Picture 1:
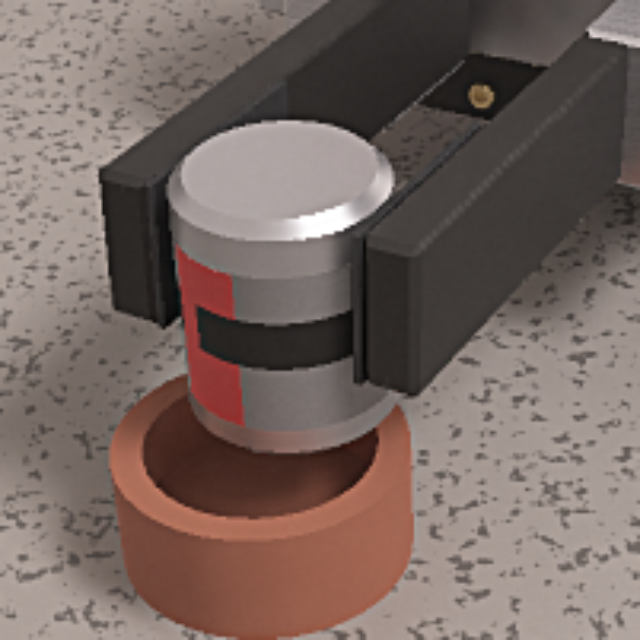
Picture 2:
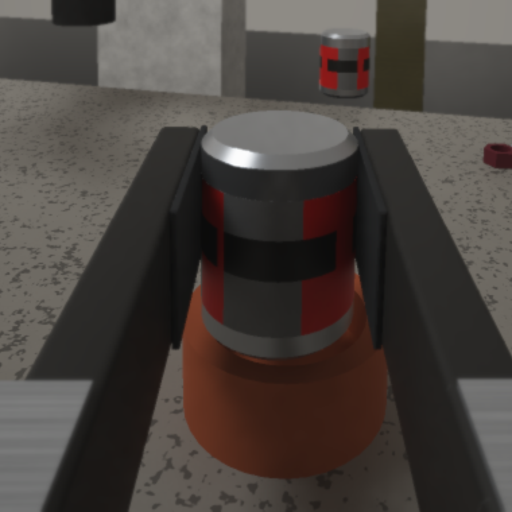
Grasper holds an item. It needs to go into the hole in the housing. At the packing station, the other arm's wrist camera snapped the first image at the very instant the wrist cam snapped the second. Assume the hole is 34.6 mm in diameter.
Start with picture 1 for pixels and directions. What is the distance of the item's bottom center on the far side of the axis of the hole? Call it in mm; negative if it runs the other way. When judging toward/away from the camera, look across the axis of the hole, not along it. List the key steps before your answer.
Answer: Picture 1: bottom at (295, 399), hole at (260, 443)
Picture 2: bottom at (277, 315), hole at (286, 309)
Let g be the gap along the axis, d the offset away from picture 1's camera, and s the offset to the right in picture 1
s ≈ 5.6 mm
In picture 1 it looks 6.0 mm out along the axis: 0.8 g + 0.61 d - 0.01 s = 6.0
In picture 2 it looks -1.0 mm out along the axis: 0.84 g - 0.45 d - 0.3 s = -1.0
Solving: g = 3.6 mm, d = 5.2 mm
Final answer: +5.2
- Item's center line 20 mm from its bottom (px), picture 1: (287, 285)
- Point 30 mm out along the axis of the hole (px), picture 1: (245, 269)
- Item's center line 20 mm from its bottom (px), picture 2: (278, 221)
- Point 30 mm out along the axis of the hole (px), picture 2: (288, 175)
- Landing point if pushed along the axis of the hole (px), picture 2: (277, 332)
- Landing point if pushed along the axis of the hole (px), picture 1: (296, 419)
